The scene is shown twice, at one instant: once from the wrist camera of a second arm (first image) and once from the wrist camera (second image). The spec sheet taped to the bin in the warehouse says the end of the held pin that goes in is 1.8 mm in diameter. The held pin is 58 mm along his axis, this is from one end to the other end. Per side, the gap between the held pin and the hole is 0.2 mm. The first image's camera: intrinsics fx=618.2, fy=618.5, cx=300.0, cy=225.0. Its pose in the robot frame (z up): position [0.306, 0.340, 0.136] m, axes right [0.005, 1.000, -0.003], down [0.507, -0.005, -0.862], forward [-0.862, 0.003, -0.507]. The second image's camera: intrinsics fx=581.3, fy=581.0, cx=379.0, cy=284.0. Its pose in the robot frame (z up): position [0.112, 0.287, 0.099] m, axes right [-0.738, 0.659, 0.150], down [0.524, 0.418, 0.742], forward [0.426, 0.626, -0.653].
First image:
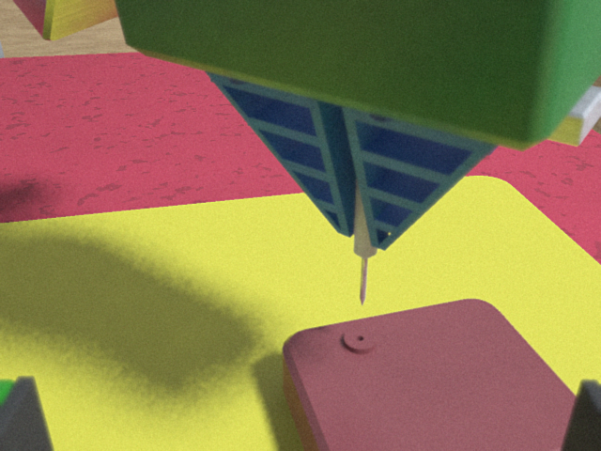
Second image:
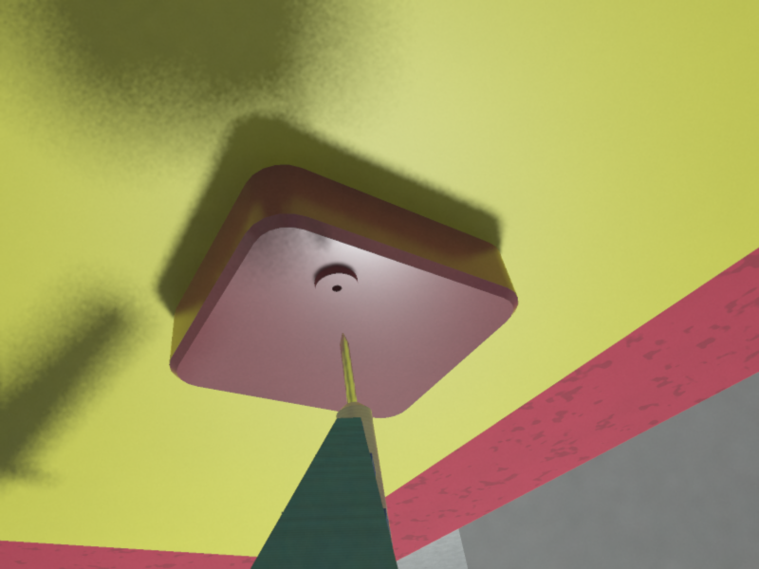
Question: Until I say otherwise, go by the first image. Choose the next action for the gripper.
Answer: It's lined up and straight, so guide it straight in.
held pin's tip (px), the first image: (362, 305)
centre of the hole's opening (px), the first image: (360, 338)
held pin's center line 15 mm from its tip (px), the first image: (364, 260)
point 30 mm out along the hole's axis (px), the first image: (365, 249)
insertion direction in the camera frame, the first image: [0.00, 0.86, 0.51]
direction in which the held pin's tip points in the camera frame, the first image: [0.00, 0.86, 0.51]
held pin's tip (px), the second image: (342, 333)
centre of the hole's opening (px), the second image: (336, 288)
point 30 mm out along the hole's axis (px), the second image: (354, 415)
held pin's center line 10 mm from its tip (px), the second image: (348, 376)
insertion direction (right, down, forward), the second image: [-0.15, -0.74, 0.65]
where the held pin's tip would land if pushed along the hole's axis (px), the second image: (336, 288)
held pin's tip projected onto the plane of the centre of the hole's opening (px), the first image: (360, 338)
